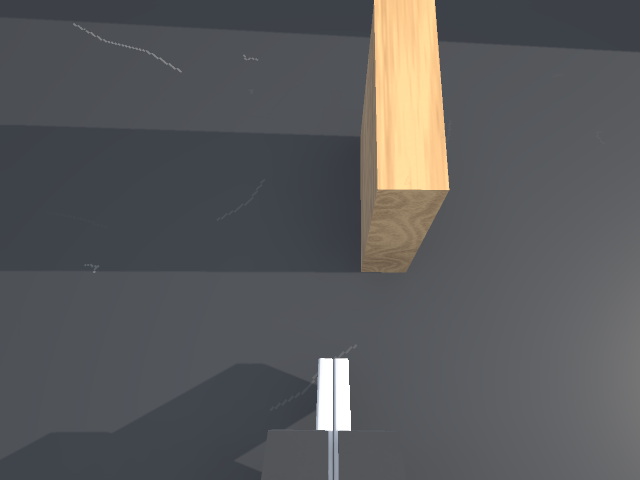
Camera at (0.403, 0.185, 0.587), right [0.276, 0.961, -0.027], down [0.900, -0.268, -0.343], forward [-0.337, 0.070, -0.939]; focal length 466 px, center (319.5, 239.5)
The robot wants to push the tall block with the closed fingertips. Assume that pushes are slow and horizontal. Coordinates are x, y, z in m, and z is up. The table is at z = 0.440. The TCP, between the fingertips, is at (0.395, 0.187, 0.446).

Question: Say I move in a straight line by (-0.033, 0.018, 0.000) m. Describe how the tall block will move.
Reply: It slides along with almost no turn.

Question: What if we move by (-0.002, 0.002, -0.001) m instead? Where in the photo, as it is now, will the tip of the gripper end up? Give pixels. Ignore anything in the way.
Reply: (339, 369)

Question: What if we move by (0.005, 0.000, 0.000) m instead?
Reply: (337, 393)

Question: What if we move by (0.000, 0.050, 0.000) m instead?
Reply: (495, 328)

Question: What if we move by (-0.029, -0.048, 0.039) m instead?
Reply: (91, 297)

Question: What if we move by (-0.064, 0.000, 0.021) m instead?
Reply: (271, 154)
